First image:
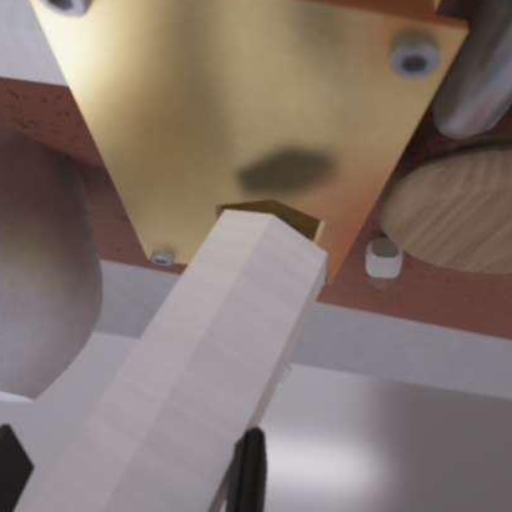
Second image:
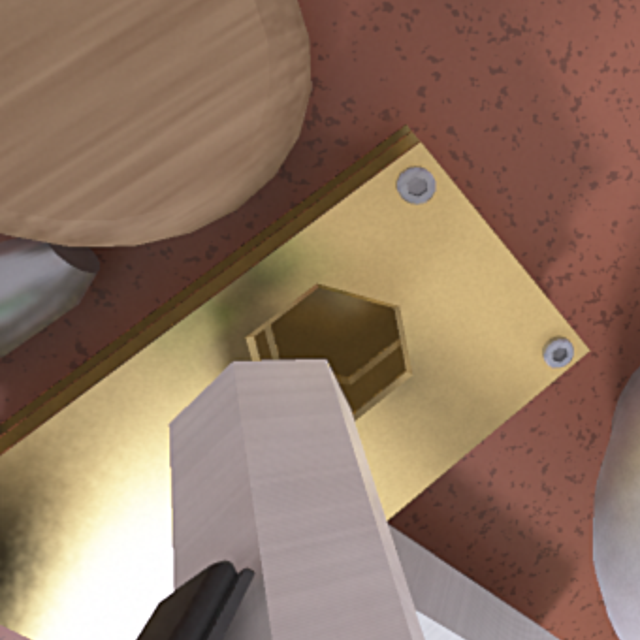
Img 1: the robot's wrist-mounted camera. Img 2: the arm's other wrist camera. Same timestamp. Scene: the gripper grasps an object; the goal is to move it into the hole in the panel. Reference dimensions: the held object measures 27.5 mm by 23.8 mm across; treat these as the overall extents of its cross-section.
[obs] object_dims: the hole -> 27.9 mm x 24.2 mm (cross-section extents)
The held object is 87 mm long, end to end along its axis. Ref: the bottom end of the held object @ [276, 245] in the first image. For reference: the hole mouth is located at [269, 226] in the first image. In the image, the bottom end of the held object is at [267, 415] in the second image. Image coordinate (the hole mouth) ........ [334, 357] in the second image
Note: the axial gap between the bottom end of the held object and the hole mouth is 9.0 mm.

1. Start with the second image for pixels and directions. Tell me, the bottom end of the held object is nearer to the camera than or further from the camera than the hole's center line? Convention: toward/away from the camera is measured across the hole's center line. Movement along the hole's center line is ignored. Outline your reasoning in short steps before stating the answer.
The second image: leading end at [267, 415], hole at [334, 357]
The first image: leading end at [276, 245], hole at [269, 226]
Let g be the gap along the axis, d the offset away from the second image's camera, and s the offset to the right in the second image
s ≈ -9.5 mm
In the second image it looks 9.4 mm out along the axis: 0.44 g + 0.89 d + 0.08 s = 9.4
In the first image it looks 3.6 mm out along the axis: 0.92 g - 0.29 d + 0.27 s = 3.6
Solving: g = 8.9 mm, d = 7.0 mm
Final answer: further

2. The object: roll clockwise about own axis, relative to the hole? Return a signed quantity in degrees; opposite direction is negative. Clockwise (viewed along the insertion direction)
-8

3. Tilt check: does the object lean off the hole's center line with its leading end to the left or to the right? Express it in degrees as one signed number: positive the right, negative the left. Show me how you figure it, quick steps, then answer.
Leading end at [267, 415]
30 mm back along its center line: [295, 570]
If it were straight, that would be at [239, 541]
The difference has a component of 60.6 px to the right
At about 8.65 px/mm, that's 60.6 / 8.65 = 7.0 mm
Its rear end leans asin(7.0 / 30) = 13° that way, so its leading end points to the left
Final answer: -13

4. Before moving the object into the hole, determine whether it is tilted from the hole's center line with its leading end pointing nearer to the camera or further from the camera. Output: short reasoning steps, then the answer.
If it were straight, the object would be seen about 31° from end-on
It's seen about 45° from end-on
Its rear end leans 45 - 31 = 14° further from the camera, so its leading end points nearer to the camera
Final answer: nearer

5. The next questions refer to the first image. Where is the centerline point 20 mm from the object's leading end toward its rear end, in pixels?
[228, 333]

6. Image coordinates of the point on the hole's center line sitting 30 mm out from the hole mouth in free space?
[246, 358]

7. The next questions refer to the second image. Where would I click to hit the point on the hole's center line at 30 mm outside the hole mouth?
[330, 450]

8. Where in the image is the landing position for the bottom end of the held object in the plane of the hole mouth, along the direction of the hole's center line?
[273, 389]

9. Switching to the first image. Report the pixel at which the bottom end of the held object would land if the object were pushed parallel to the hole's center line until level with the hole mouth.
[282, 208]

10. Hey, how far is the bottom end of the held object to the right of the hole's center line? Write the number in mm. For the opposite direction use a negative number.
+2.4

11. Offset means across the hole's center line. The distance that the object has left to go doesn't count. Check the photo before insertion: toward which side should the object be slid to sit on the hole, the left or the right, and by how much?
The left, 2.4 mm
